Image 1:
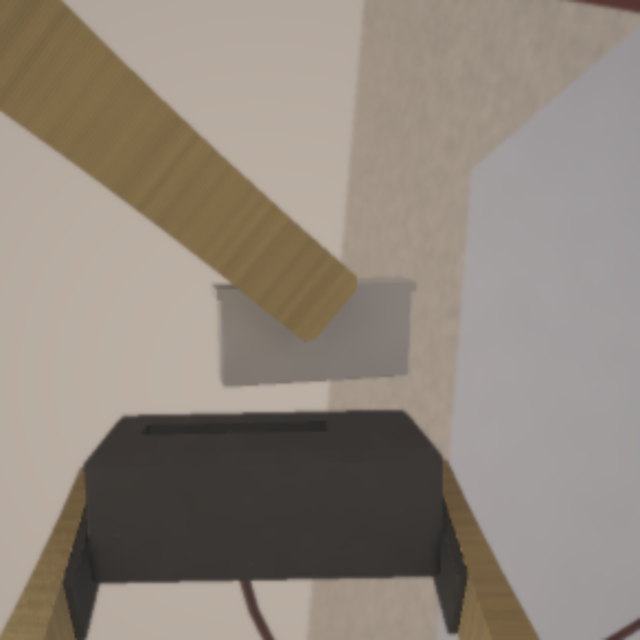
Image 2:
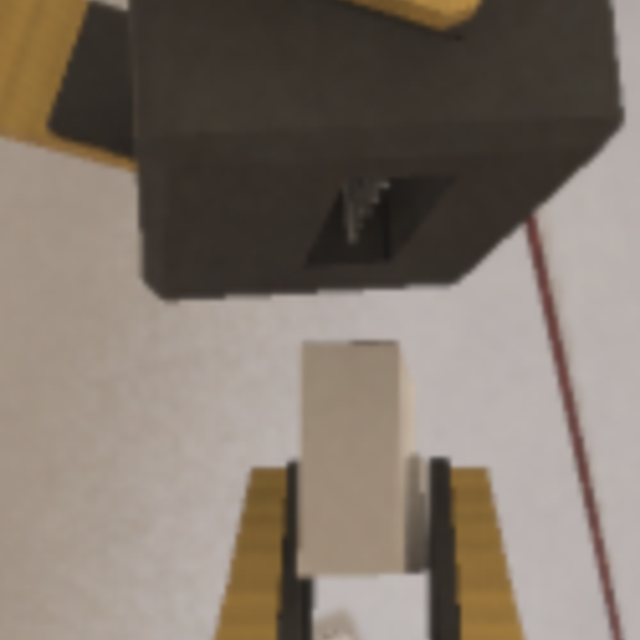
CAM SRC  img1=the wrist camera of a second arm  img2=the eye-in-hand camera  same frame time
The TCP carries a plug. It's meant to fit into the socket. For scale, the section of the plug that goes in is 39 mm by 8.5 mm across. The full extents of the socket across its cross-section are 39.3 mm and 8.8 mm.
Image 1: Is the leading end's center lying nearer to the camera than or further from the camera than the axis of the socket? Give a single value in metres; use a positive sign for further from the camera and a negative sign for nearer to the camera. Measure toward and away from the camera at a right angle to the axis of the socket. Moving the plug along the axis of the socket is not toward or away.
0.001
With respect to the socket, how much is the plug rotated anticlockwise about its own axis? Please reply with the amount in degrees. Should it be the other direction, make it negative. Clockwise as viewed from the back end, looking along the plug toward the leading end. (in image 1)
10
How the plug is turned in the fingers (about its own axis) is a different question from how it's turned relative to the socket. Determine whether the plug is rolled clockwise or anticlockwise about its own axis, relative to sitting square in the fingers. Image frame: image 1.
anticlockwise
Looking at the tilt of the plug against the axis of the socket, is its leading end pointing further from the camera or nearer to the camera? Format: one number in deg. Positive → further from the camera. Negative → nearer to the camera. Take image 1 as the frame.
4
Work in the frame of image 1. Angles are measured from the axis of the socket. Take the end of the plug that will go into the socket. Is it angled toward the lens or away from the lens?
Away from the lens
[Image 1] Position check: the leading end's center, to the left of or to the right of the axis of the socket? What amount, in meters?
0.016 m right
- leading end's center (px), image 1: (313, 376)
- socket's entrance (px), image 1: (236, 427)
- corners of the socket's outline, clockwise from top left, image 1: (146, 424), (328, 420), (331, 431), (139, 435)
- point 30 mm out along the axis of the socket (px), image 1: (232, 284)
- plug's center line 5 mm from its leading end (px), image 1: (313, 353)
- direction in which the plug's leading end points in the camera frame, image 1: [0.02, 0.97, 0.25]
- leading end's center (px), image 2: (363, 366)
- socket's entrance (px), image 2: (371, 226)
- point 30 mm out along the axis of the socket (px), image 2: (398, 572)
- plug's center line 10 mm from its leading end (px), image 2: (364, 471)
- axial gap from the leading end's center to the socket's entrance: 0.011 m
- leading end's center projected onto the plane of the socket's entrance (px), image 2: (355, 258)
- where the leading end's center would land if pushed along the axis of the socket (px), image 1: (314, 425)
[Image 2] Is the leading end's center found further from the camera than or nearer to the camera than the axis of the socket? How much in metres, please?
0.016 m further
